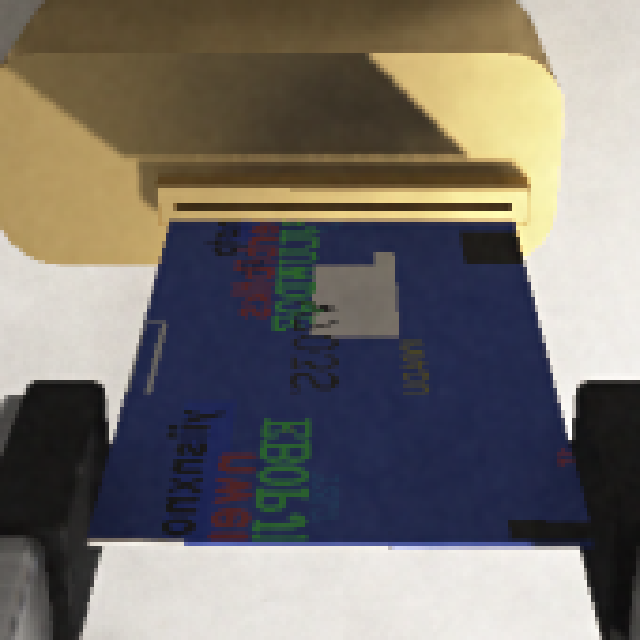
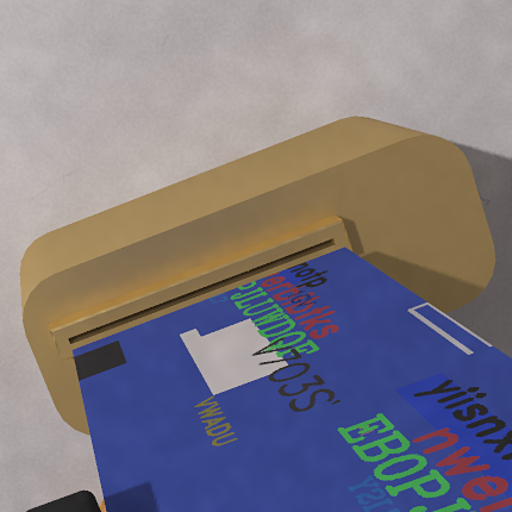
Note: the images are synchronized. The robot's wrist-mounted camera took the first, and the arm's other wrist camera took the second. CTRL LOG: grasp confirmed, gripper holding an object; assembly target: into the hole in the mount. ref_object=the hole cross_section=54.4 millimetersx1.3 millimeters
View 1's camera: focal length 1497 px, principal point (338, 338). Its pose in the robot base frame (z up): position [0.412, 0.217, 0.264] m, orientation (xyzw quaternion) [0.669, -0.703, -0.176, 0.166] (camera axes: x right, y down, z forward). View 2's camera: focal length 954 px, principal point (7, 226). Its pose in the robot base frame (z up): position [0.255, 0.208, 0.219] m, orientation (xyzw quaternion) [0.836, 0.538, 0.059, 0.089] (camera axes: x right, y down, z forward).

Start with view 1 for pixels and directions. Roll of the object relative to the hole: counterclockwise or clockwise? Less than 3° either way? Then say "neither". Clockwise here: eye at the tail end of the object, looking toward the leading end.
neither
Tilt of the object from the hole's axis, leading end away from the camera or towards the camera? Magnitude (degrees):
0°
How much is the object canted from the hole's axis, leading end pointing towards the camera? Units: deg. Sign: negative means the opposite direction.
0
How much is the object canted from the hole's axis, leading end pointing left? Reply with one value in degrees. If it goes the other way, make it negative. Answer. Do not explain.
0
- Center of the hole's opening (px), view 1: (343, 206)
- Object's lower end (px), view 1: (342, 222)
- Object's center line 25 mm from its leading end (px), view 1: (341, 292)
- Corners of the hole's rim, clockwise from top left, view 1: (180, 202), (505, 203), (505, 210), (180, 210)
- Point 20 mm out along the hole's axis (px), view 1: (343, 259)
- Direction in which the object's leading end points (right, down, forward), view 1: [0.00, -0.47, 0.88]
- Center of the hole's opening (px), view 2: (200, 291)
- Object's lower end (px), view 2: (207, 300)
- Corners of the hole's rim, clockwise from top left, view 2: (72, 336), (328, 240), (330, 246), (75, 342)
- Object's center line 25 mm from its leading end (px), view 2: (240, 345)
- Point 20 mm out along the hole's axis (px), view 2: (223, 324)
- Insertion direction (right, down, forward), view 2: [0.00, -0.21, 0.98]
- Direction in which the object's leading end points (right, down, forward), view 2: [-0.01, -0.21, 0.98]
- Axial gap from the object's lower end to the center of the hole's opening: 6.2 mm
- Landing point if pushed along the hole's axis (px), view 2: (200, 291)
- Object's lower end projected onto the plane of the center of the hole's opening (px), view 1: (342, 206)
